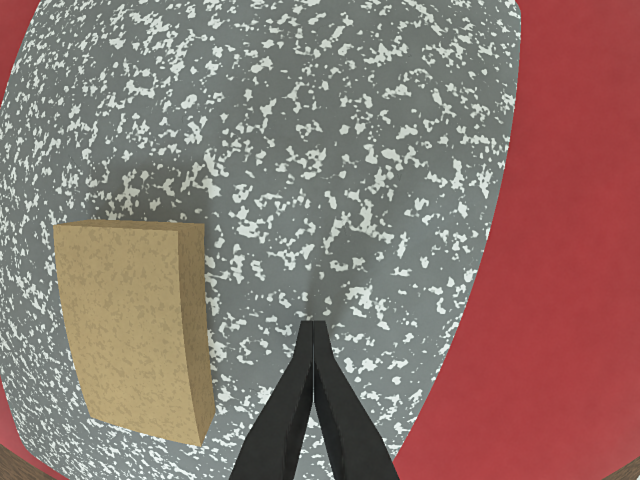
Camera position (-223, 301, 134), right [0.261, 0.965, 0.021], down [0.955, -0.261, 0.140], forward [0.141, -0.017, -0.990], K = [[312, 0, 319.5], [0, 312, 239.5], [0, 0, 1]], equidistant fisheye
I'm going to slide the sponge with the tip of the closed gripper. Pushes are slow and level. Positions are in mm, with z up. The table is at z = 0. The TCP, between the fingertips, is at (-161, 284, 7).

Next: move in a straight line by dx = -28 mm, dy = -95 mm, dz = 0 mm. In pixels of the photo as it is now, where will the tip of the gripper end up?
(118, 325)

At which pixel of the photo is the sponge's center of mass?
(134, 333)

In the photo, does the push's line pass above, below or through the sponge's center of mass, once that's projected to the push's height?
Through it

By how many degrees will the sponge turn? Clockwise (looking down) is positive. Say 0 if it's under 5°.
0

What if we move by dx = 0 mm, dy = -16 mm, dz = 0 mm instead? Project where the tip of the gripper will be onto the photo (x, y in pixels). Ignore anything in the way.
(279, 349)

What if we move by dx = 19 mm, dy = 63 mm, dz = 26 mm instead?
(475, 363)

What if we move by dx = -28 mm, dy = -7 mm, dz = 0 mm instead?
(279, 289)
